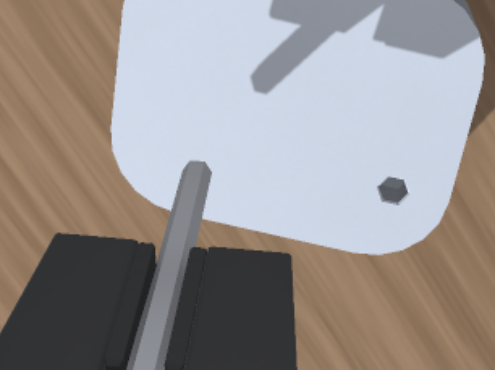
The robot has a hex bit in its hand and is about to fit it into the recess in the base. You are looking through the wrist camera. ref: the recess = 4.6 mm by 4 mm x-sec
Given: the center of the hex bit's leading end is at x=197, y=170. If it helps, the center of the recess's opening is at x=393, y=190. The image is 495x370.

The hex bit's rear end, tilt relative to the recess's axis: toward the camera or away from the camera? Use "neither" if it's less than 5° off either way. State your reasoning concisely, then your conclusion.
Leading end at x=197, y=170
30 mm back along its center line: x=153, y=343
If it were straight, that would be at x=117, y=298
The difference has a component of 37.1 px away from the camera
At about 8.02 px/mm, that's 37.1 / 8.02 = 4.6 mm
Its rear end leans asin(4.6 / 30) = 9° that way, so its leading end points toward the camera
So: Away
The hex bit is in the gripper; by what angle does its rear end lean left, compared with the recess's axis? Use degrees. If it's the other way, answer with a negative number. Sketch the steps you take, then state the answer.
Leading end at x=197, y=170
30 mm back along its center line: x=153, y=343
If it were straight, that would be at x=117, y=298
The difference has a component of 44.6 px right
At about 9.82 px/mm, that's 44.6 / 9.82 = 4.5 mm
Its rear end leans asin(4.5 / 30) = 9° that way, so its leading end points left
So: -9
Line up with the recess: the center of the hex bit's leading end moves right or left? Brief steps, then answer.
Leading end at x=197, y=170, recess at x=393, y=190
Gap along the axis ≈ 9.9 mm
Pushed straight in, it lands at x=214, y=142
Its miss has a component of 184.8 px left
Scale that way ≈ 6.6 px/mm
Offset = 184.8 / 6.6 = 28.0 mm
So: Right
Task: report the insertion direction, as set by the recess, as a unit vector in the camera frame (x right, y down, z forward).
[0.11, -0.31, 0.94]
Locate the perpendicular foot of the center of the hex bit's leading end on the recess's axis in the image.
x=392, y=223
